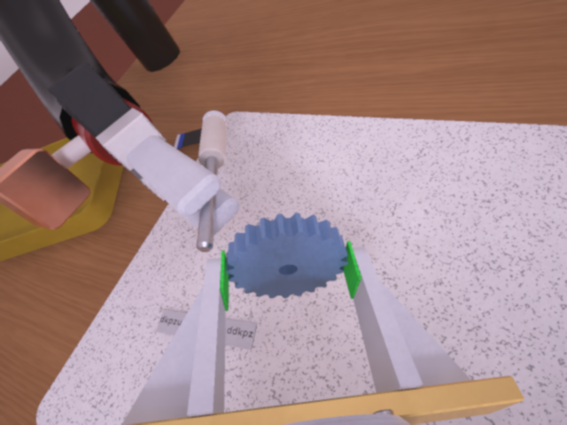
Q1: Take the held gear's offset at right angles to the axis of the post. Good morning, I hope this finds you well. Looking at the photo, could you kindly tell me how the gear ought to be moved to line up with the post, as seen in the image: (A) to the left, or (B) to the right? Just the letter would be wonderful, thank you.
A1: A

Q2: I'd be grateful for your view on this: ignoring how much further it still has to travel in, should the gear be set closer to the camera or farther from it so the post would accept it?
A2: farther
